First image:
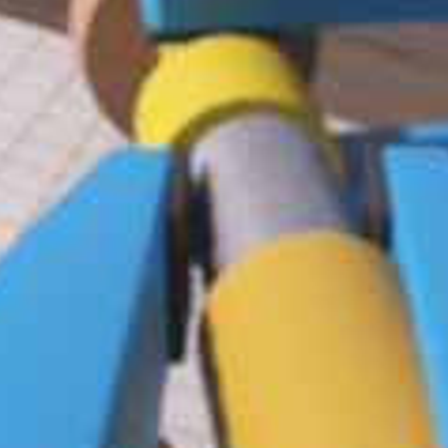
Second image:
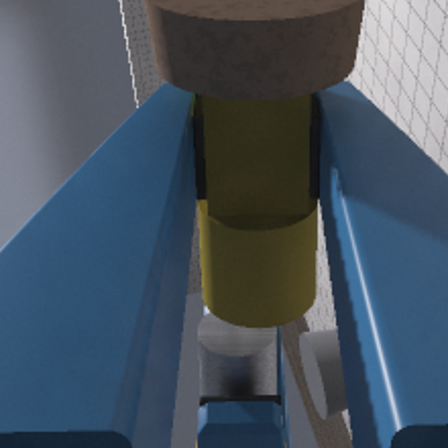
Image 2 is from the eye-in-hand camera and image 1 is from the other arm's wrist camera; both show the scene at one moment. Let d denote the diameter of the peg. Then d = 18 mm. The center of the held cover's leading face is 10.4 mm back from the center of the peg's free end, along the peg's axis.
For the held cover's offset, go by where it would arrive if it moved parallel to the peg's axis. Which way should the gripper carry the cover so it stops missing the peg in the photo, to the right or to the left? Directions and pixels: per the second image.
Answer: It should carry it to the left.
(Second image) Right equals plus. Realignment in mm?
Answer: -5.1 mm
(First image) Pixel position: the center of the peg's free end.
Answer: (257, 185)
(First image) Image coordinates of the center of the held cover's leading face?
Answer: (248, 189)
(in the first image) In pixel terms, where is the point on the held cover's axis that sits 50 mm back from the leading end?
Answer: (205, 61)
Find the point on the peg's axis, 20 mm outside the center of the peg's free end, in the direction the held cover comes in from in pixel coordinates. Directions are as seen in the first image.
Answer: (236, 124)
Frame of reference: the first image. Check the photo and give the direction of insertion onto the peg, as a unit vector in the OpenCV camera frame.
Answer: [0.15, 0.40, -0.90]
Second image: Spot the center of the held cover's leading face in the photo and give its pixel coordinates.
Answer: (259, 291)
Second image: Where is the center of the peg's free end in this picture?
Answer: (237, 329)
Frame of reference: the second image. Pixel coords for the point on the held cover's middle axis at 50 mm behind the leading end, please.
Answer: (256, 81)
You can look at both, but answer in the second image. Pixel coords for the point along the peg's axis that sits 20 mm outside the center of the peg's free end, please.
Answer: (235, 255)
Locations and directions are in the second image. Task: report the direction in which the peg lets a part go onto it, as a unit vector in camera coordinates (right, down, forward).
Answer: [0.01, 0.90, 0.43]
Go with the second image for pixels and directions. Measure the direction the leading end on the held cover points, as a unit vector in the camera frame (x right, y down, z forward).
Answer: [0.01, 0.90, 0.43]
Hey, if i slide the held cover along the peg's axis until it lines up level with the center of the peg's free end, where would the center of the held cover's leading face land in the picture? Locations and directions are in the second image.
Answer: (259, 329)
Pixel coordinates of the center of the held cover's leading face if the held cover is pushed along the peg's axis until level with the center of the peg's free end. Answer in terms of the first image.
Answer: (259, 224)
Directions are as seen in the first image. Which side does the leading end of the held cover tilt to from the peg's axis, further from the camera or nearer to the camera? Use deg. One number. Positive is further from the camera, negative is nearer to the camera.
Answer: 0
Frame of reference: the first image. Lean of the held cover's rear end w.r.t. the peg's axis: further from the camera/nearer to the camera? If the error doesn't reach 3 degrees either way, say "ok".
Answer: ok
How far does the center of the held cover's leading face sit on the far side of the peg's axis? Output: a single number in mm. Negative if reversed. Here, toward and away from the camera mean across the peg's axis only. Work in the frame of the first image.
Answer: 5.0
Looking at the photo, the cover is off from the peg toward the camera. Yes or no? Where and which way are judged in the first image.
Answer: No
